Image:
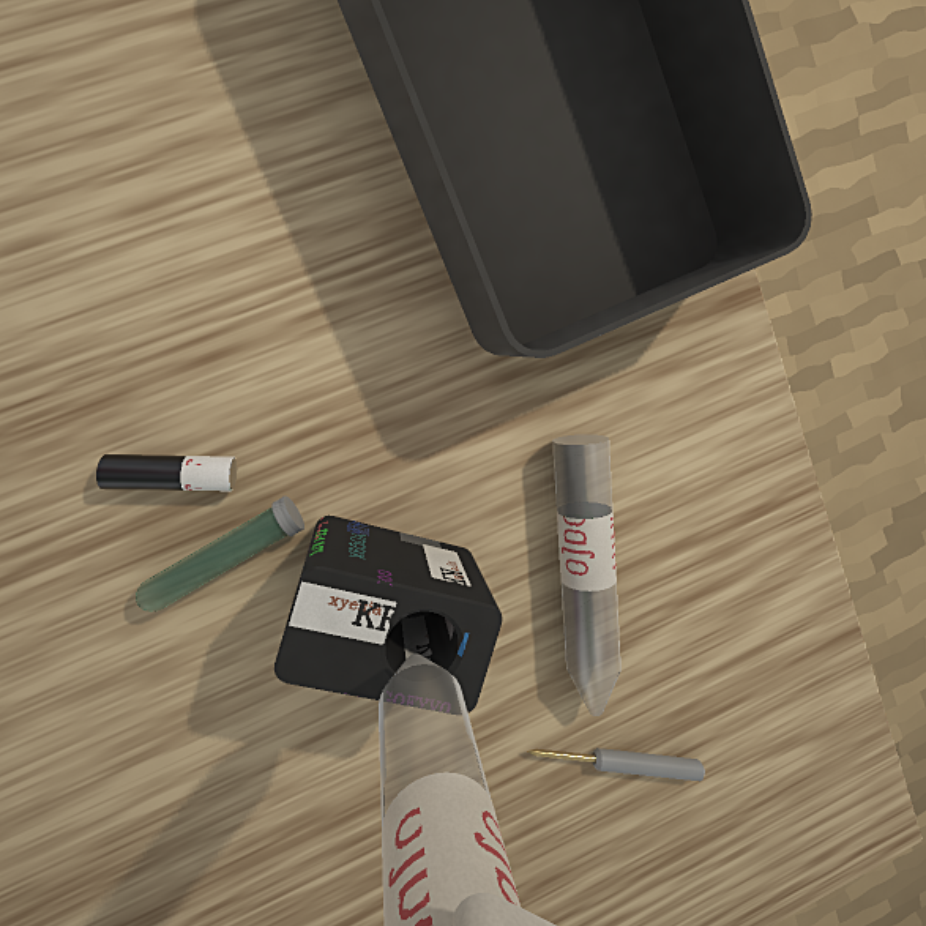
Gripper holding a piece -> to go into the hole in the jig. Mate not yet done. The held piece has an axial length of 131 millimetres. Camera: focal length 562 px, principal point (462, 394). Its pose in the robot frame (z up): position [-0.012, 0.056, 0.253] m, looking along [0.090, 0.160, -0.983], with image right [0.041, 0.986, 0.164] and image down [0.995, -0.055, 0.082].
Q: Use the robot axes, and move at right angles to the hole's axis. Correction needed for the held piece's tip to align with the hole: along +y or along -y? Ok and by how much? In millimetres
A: 3.6 mm +y
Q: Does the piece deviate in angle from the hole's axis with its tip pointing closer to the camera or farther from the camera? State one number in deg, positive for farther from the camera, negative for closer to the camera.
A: 0
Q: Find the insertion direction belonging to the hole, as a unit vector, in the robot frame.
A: [0.00, 0.00, -1.00]
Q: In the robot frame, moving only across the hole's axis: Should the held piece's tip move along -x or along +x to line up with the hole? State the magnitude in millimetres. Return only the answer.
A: 2.0 mm +x
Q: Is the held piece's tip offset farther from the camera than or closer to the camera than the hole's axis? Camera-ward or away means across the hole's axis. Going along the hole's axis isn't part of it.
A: Closer
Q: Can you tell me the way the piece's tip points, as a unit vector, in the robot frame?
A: [0.00, 0.00, -1.00]
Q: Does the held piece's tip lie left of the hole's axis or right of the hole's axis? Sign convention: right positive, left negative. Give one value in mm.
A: -3.3
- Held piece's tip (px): (415, 662)
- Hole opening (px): (422, 649)
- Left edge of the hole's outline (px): (386, 657)
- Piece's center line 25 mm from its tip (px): (422, 710)
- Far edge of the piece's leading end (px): (416, 671)
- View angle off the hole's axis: 30 degrees
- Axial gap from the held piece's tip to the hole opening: 11.4 mm
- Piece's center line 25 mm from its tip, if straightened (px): (422, 710)
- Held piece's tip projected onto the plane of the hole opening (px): (412, 645)
